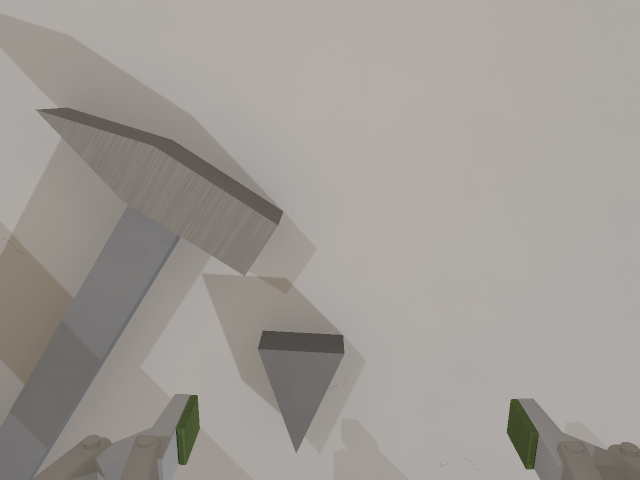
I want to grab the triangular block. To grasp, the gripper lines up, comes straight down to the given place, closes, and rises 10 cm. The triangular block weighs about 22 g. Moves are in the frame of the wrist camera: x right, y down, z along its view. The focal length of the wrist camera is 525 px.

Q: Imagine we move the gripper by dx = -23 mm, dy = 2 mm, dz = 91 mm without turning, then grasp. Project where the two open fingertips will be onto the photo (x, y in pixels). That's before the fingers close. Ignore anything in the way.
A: (195, 356) and (397, 358)

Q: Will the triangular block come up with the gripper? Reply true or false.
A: true

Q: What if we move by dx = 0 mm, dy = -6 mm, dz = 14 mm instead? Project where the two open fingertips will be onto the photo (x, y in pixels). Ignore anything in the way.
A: (208, 383) and (493, 386)

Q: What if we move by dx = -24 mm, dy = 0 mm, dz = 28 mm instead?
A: (152, 387) and (418, 391)

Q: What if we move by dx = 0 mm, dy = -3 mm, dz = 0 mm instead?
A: (199, 401) and (508, 405)

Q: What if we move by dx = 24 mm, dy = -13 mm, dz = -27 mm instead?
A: (262, 395) and (628, 400)

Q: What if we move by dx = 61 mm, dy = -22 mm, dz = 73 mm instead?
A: (364, 313) and (582, 316)

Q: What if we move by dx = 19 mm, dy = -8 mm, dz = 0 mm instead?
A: (256, 386) and (565, 390)

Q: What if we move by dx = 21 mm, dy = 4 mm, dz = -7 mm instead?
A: (259, 432) and (581, 436)

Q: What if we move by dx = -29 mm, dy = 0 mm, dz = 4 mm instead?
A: (116, 407) and (418, 411)
